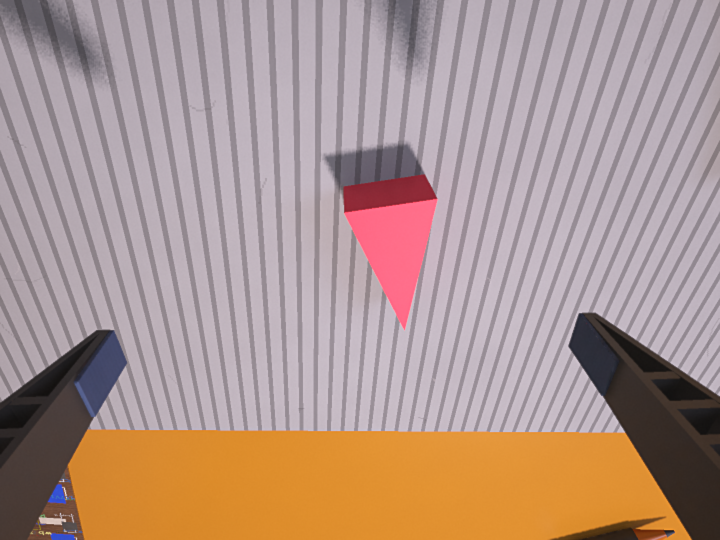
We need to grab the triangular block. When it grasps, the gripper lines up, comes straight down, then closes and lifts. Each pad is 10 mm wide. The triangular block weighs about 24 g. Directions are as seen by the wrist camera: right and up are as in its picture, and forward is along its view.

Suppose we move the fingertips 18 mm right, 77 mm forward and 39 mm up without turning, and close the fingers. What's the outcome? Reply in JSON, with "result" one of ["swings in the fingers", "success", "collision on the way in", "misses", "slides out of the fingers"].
{"result": "success"}

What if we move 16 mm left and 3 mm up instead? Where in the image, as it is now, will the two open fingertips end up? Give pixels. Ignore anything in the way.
(51, 334) and (504, 318)
